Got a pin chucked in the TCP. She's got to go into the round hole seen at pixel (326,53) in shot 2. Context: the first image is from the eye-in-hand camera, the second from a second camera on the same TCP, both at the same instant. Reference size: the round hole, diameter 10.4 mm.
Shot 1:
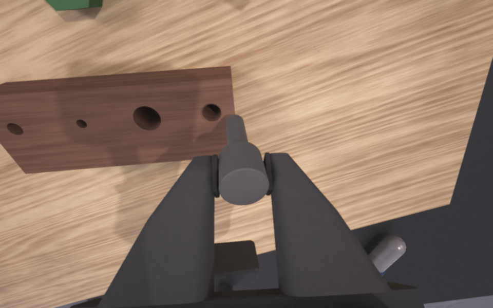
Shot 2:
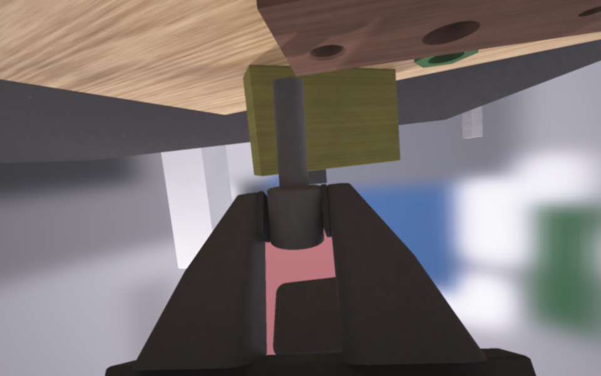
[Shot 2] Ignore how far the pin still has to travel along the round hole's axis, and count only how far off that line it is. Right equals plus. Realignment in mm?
12.6 mm
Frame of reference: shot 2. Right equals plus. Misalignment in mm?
-12.6 mm
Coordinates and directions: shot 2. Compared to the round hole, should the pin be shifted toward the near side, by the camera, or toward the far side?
Toward the far side, 1.6 mm.
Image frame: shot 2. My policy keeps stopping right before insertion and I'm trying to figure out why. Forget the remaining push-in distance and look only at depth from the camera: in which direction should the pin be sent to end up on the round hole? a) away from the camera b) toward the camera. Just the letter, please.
a
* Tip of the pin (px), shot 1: (234, 122)
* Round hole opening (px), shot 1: (211, 113)
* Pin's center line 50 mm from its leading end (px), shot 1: (244, 188)
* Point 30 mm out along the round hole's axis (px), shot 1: (207, 142)
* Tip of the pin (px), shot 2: (287, 82)
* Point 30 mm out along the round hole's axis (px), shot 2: (334, 151)
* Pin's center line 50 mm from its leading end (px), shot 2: (297, 240)
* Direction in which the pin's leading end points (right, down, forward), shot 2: [-0.06, -0.99, -0.11]
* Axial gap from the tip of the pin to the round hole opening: 7.6 mm
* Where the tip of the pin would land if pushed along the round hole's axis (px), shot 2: (285, 56)
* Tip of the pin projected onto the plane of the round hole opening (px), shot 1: (234, 116)
